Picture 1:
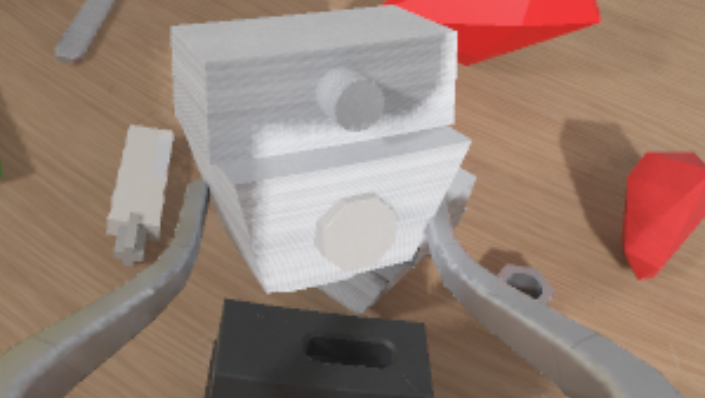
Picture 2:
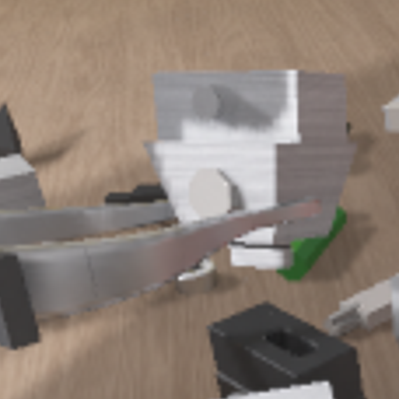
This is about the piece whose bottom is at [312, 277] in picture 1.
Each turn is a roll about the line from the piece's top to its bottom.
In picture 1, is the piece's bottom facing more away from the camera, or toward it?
Away
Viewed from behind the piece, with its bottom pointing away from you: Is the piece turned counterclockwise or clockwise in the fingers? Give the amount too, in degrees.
23° counterclockwise
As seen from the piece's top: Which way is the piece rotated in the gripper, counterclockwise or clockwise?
Counterclockwise
